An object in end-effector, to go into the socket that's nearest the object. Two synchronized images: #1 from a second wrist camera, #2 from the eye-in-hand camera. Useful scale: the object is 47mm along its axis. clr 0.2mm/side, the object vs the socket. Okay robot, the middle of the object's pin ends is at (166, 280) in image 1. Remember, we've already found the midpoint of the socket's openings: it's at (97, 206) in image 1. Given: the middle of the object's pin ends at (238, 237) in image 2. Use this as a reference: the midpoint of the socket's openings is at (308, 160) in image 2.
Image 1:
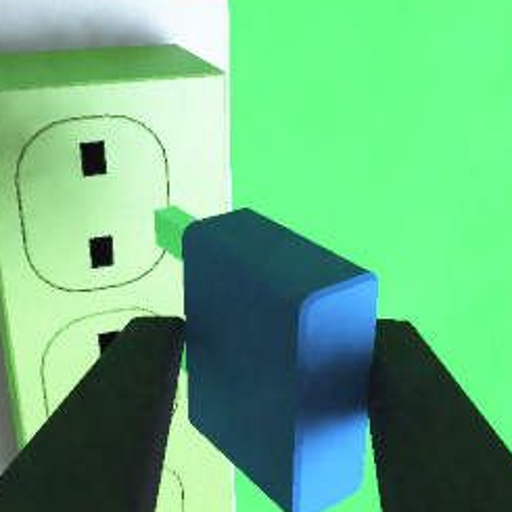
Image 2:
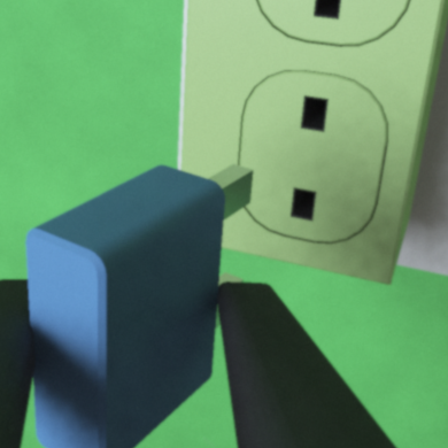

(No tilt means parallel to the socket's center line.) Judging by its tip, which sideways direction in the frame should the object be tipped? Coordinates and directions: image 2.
Left

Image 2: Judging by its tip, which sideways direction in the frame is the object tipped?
Right

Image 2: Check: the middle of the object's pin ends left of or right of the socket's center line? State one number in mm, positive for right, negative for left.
-3.5

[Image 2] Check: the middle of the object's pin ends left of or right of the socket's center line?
Left
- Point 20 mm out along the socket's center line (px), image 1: (119, 240)
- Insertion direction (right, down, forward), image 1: [-0.43, -0.38, 0.82]
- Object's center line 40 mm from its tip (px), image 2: (95, 339)
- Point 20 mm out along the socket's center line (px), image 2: (286, 195)
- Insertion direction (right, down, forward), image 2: [0.38, -0.41, 0.83]
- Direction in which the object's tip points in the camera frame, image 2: [0.59, -0.34, 0.73]
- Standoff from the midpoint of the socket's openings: 40.8 mm
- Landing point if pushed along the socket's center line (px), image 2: (293, 158)
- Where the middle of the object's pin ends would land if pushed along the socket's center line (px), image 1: (113, 203)
